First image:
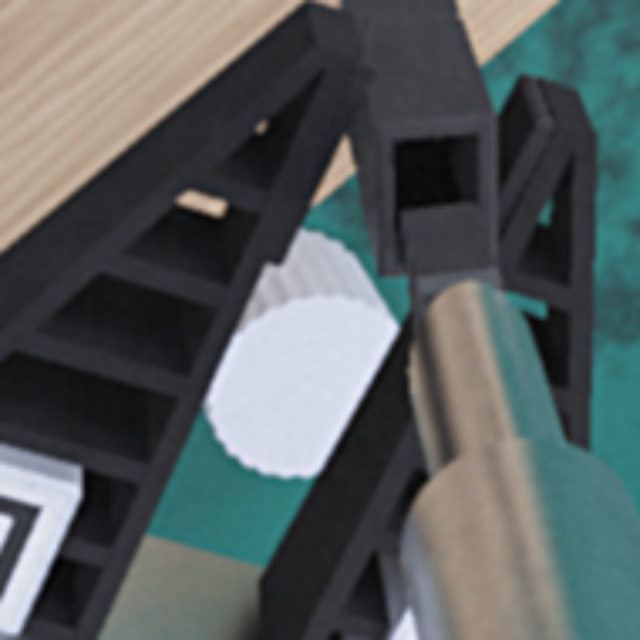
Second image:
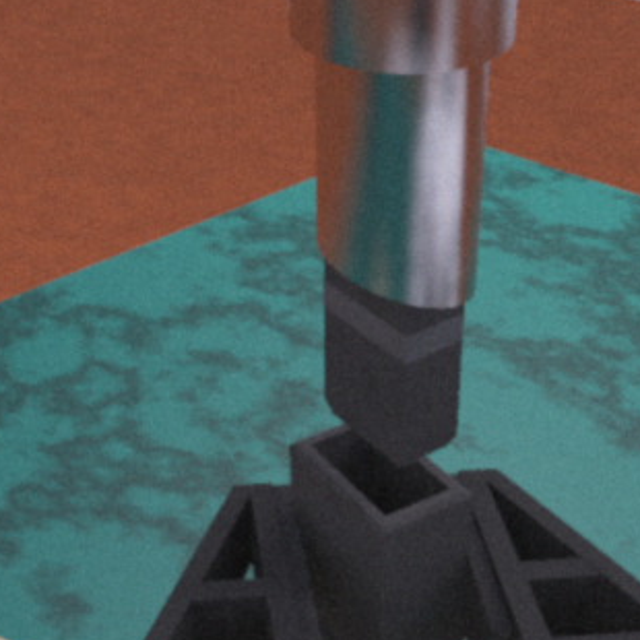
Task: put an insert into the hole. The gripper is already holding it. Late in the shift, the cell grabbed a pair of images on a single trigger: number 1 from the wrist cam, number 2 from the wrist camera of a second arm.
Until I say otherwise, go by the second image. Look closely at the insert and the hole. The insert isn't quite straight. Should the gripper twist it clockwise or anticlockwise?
clockwise
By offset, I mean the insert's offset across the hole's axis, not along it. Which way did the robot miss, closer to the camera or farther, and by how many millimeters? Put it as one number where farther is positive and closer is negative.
-1.8 mm
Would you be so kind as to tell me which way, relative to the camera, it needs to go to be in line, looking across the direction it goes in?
Away from the camera
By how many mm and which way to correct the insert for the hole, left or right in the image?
0.8 mm left
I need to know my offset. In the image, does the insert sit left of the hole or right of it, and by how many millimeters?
Right of it, 0.8 mm
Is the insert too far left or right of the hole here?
right
